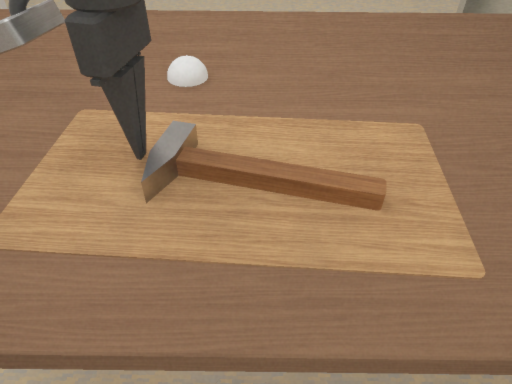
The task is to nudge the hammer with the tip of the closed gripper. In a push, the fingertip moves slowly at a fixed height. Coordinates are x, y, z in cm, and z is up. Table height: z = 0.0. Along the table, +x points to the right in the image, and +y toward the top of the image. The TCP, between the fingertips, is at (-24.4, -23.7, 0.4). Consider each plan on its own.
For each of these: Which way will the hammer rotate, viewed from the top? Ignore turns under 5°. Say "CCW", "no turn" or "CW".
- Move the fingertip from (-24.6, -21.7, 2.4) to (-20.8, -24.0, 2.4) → no turn
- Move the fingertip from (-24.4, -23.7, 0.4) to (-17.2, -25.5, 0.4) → no turn
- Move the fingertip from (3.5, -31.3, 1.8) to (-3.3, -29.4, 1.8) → no turn
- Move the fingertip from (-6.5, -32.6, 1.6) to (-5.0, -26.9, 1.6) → CCW
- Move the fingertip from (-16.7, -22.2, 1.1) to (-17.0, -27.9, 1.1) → CW
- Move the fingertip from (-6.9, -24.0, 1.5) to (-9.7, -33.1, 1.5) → CW
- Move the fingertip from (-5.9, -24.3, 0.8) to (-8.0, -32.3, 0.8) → CW
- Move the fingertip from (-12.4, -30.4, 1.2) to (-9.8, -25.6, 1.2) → CCW
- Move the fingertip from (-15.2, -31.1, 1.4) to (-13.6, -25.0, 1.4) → CCW
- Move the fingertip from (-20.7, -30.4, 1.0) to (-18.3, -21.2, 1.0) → CCW
